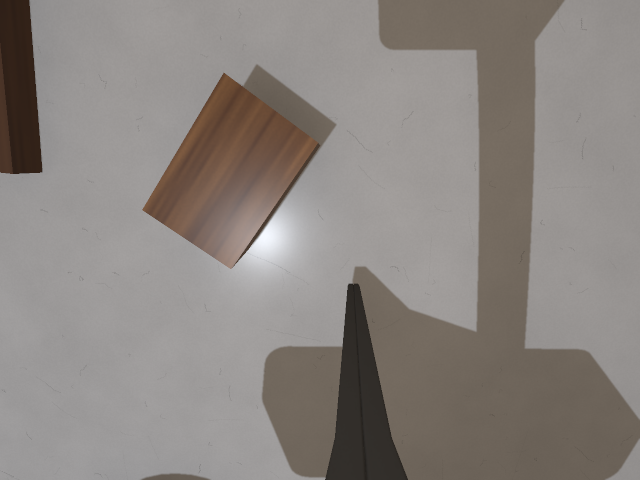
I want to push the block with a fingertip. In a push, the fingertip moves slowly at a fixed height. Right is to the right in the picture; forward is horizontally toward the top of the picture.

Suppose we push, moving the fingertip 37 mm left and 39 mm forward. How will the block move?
It slides along with almost no turn.

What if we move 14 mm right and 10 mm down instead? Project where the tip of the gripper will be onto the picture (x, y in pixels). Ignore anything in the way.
(383, 279)
